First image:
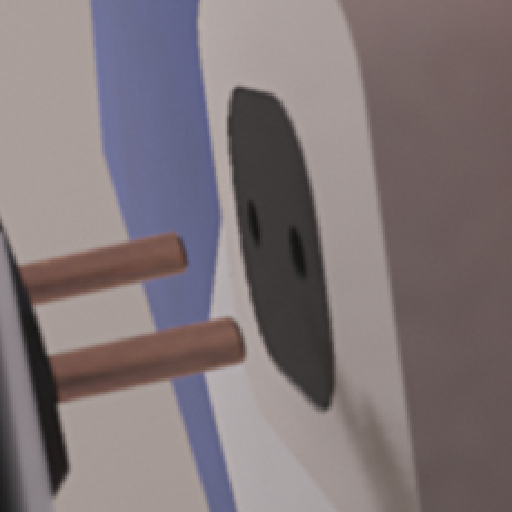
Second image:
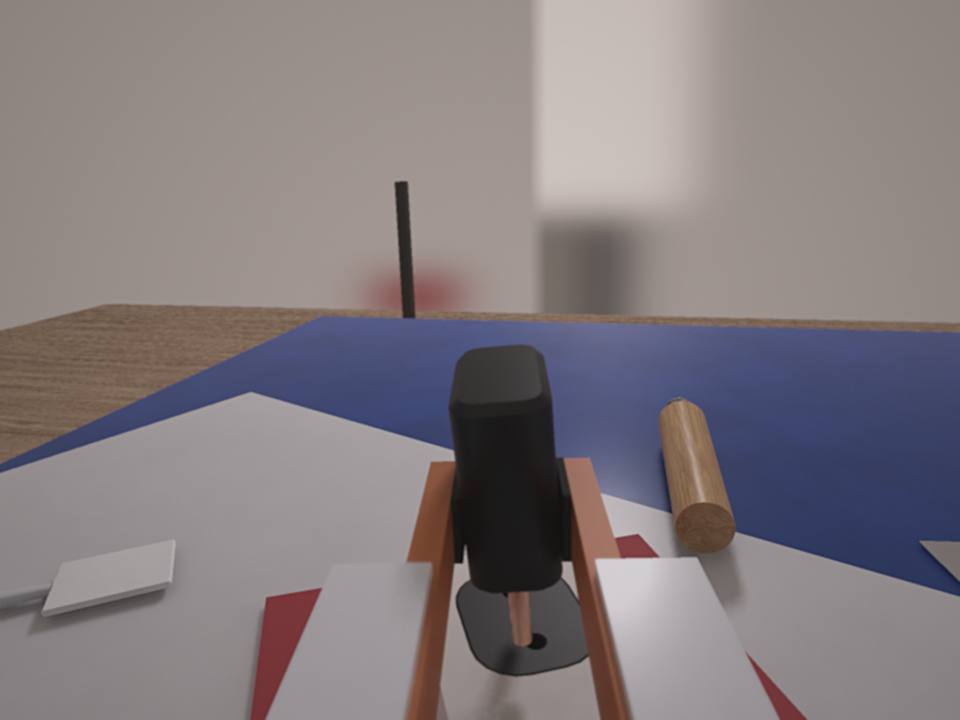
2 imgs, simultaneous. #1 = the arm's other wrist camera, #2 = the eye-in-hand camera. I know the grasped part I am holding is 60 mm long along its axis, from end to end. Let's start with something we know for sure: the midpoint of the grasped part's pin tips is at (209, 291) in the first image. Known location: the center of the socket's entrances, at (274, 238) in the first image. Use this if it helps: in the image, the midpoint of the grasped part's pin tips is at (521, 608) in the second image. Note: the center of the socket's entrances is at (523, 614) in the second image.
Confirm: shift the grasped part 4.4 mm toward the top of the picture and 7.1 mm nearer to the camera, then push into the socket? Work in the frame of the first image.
Not yet. That move goes the wrong way. Swing the grasped part's back end 5° toward the top of the picture and 2° further from the camera, pivoting on its tip. Roll it 16° anticlockwise, as seen from its back end. Move the grasped part 4.4 mm toward the top of the picture and 7.1 mm further from the camera. Then slide it straight in.

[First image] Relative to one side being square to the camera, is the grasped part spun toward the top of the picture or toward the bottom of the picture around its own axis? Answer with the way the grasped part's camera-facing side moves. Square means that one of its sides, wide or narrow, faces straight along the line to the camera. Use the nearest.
down
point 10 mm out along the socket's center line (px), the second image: (522, 580)
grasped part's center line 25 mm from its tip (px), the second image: (512, 517)
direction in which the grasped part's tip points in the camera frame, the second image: [0.09, 0.93, 0.34]
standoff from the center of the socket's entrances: 8.4 mm
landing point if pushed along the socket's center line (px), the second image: (521, 638)
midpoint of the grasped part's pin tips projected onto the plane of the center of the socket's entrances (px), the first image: (297, 281)
